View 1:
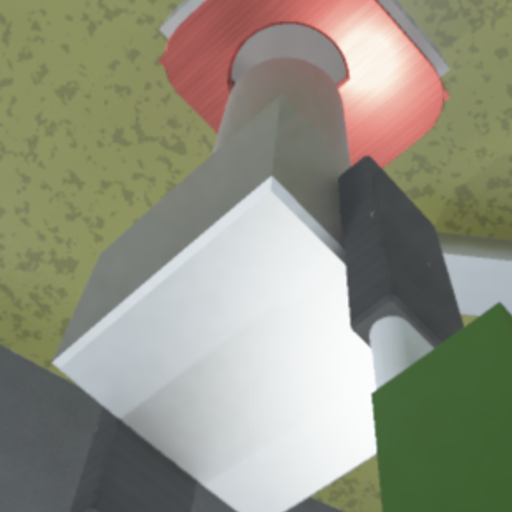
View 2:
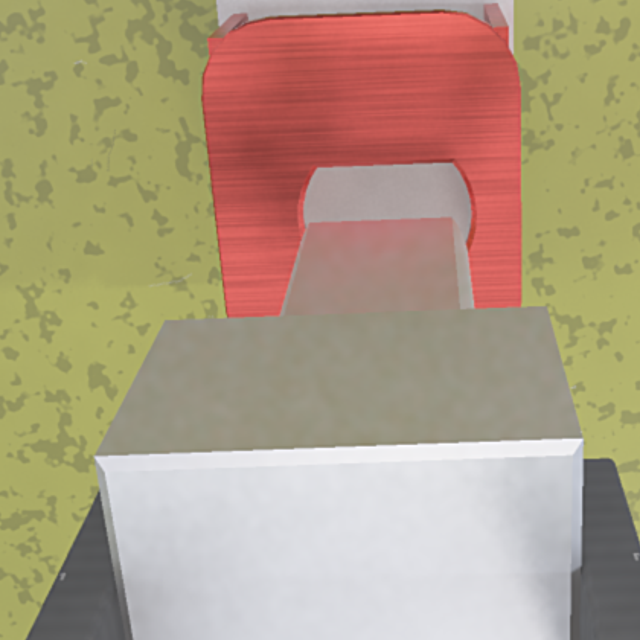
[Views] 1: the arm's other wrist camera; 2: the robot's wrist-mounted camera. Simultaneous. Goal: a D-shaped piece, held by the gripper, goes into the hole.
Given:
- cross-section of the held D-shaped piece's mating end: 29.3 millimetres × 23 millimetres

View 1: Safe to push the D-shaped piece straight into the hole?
Yes. It's lined up and straight, so guide it straight in.
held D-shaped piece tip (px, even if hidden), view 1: (285,113)
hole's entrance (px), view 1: (288,81)
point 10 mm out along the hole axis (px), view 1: (287,92)
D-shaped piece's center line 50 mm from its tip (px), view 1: (278,196)
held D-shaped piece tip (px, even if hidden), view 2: (383,265)
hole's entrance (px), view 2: (387,217)
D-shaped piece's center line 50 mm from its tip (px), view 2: (374,384)
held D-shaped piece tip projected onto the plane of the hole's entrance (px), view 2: (387,218)
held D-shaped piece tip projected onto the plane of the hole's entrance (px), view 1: (288,81)
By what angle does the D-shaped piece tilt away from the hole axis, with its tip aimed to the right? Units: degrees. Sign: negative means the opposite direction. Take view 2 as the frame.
-0.1
